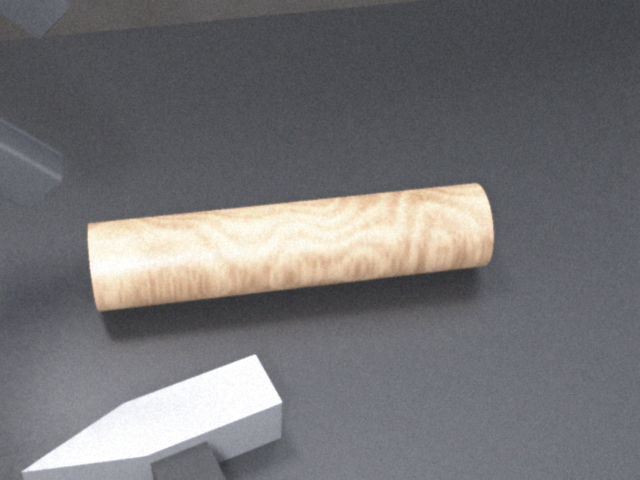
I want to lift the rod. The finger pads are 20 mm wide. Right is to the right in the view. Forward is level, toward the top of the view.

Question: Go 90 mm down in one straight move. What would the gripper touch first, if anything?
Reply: Nothing
